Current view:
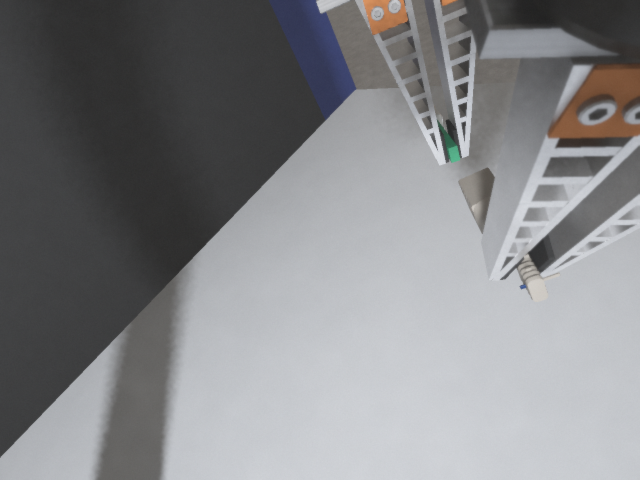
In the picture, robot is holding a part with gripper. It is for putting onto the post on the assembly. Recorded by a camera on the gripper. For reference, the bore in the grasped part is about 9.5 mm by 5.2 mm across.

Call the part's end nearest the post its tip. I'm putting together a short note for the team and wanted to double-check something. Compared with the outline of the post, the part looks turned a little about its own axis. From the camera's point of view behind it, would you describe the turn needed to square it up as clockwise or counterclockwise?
Clockwise

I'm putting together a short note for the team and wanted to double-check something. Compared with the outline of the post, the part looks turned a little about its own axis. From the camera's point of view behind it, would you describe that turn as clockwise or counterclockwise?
Counterclockwise

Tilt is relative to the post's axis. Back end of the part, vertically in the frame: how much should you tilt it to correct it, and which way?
3°, up

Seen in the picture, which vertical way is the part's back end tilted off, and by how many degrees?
Down, 3°

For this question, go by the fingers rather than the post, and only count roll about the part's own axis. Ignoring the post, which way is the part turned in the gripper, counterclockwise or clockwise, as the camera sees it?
It's turned counterclockwise in the gripper.
